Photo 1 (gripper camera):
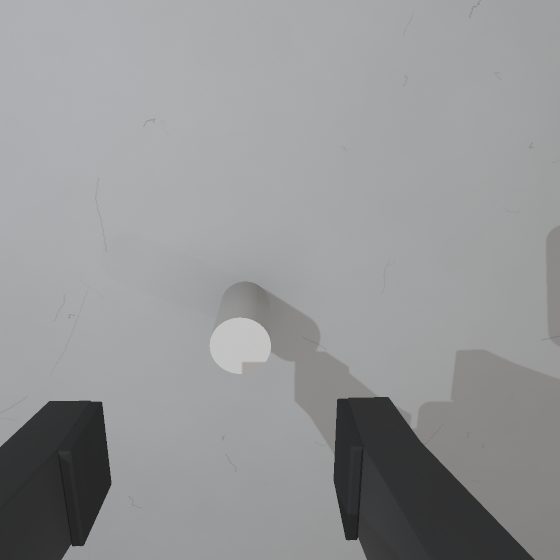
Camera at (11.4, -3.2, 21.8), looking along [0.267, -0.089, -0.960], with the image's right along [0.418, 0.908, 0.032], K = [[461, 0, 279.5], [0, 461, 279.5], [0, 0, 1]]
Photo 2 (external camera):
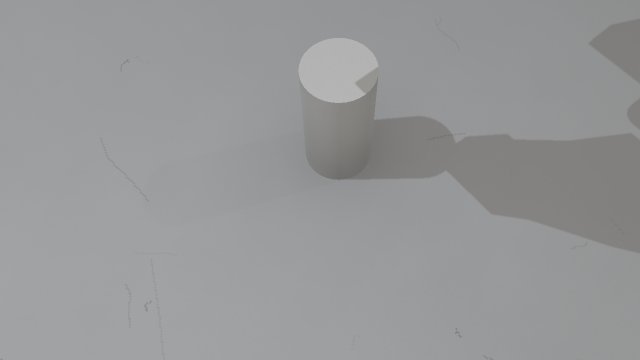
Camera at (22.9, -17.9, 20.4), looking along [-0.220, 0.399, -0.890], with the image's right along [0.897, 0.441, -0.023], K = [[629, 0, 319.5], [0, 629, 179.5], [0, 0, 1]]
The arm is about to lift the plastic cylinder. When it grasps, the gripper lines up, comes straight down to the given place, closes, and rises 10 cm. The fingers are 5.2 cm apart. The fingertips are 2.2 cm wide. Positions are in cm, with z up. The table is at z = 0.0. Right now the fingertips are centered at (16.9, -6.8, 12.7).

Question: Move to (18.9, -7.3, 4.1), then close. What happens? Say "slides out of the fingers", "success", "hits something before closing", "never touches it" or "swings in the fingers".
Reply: success

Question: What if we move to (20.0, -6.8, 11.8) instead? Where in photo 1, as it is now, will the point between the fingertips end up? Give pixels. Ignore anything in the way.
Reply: (277, 512)

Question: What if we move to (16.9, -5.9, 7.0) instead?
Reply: (259, 331)
